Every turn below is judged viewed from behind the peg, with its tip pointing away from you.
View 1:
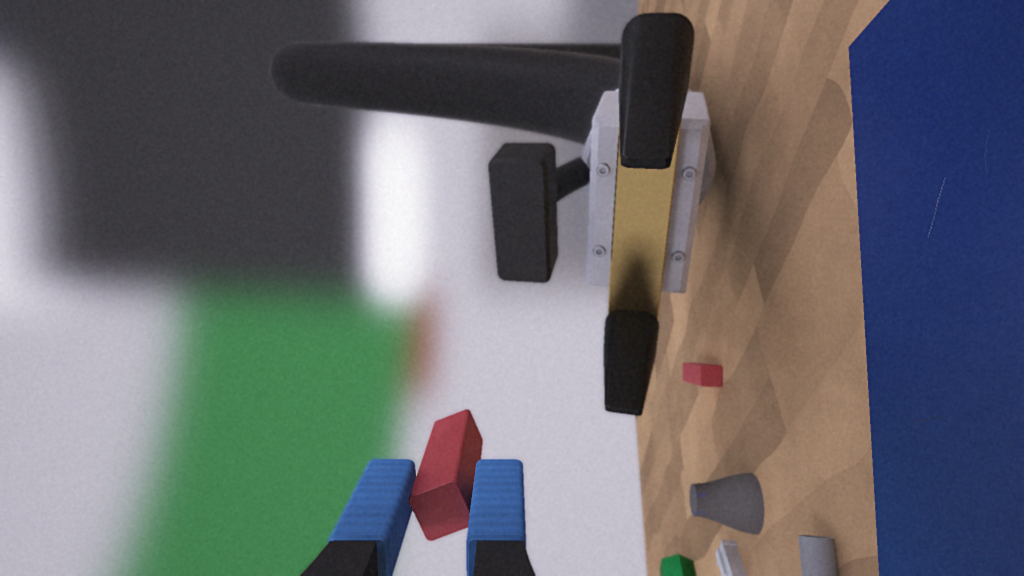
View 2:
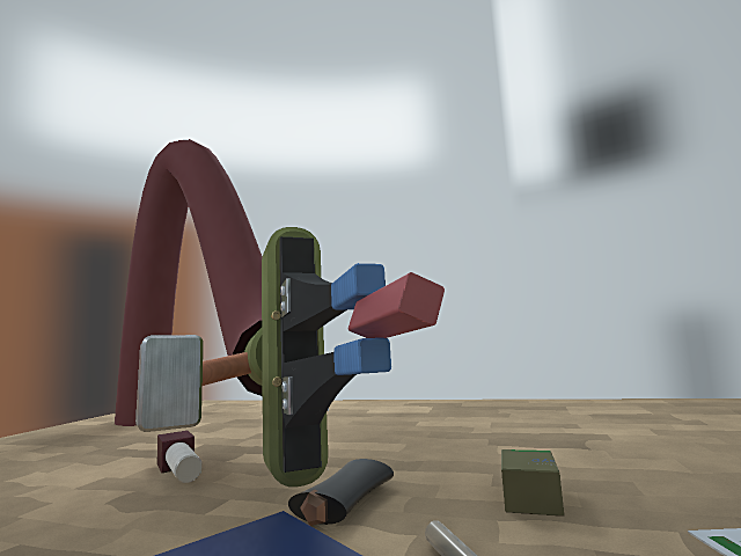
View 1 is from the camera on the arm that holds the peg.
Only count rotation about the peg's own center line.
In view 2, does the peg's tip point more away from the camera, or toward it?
Toward
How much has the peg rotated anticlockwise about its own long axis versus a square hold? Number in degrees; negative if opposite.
22.1
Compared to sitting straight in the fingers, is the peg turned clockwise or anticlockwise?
Anticlockwise
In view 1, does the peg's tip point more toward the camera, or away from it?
Away
